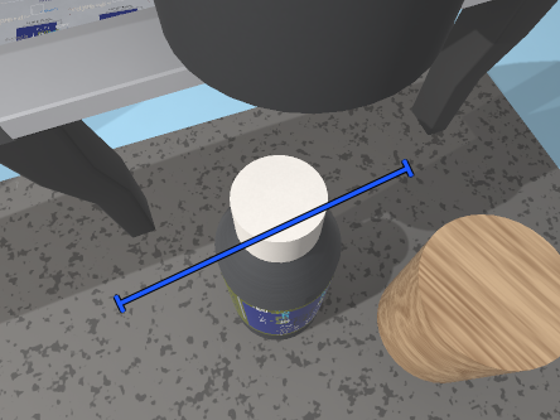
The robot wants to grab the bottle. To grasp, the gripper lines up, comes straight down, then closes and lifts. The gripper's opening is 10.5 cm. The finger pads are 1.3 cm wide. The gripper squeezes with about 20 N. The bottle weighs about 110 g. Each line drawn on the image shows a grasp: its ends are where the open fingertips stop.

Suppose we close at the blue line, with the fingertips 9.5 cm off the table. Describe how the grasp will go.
It's held firmly, and lifts cleanly.
